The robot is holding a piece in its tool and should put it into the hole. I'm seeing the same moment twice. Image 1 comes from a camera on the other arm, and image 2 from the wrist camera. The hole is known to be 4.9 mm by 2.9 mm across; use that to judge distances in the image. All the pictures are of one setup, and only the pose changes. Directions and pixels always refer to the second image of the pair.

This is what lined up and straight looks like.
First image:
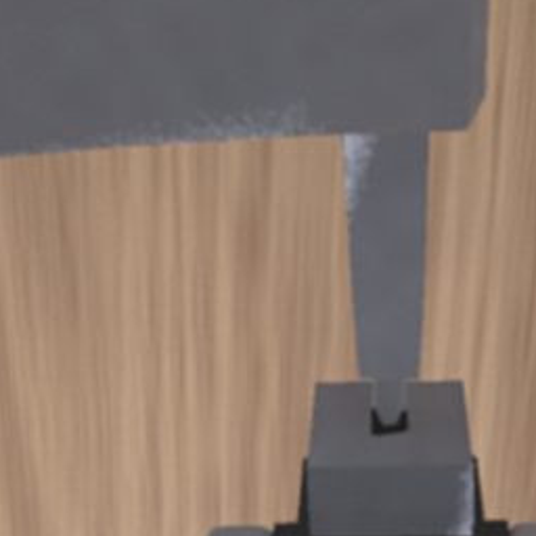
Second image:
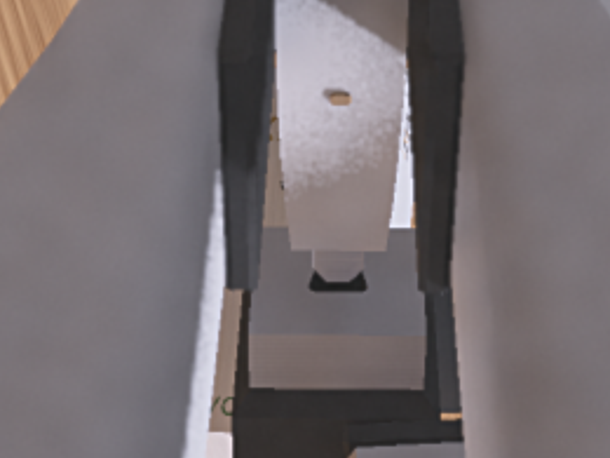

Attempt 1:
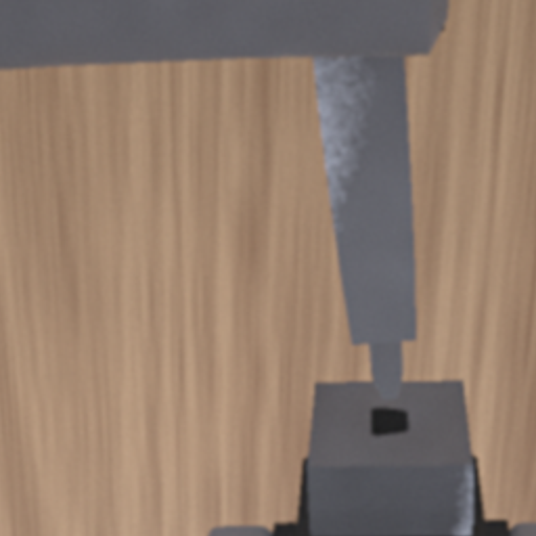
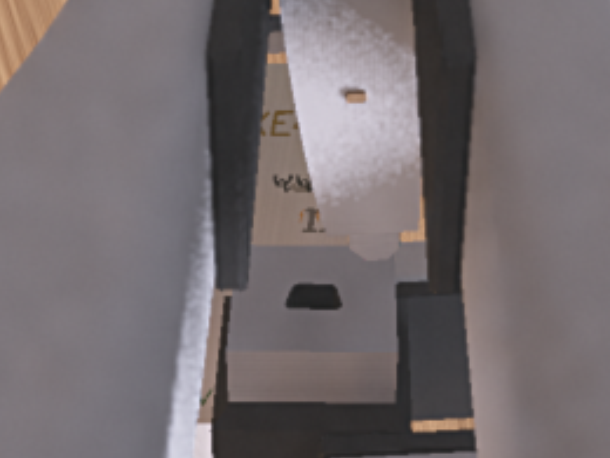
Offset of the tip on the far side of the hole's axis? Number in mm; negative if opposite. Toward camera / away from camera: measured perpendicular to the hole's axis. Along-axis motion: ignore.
0.1
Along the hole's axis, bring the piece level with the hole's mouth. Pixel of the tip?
(375,296)

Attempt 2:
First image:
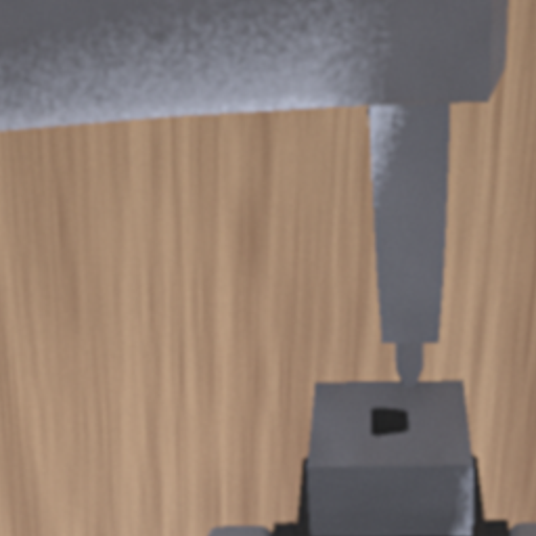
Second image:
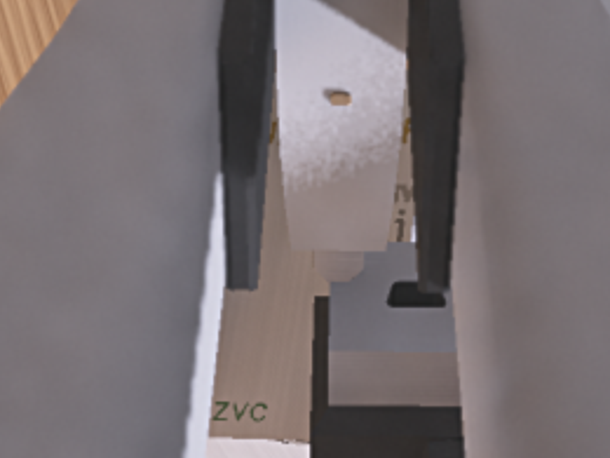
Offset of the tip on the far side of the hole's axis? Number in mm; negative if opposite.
1.5
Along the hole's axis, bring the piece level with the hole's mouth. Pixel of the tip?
(338,278)
